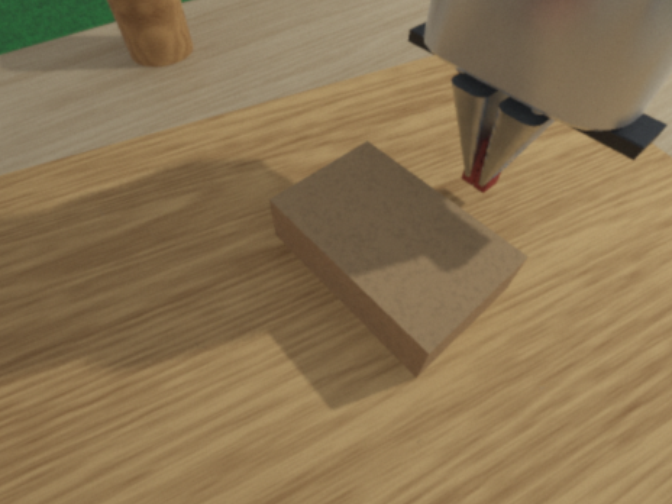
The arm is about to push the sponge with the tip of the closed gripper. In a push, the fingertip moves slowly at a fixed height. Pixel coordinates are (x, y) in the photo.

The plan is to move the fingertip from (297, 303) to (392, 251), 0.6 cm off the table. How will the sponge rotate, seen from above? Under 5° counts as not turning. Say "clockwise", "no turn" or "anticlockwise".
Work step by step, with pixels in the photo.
In the photo, it goes mostly right.
The center of mass is at (388, 244). Projected to the push's height, it's at (387, 253).
The push's line passes through the center of mass.
Pushing right, through the center of mass, slides it with almost no turn.
Answer: no turn
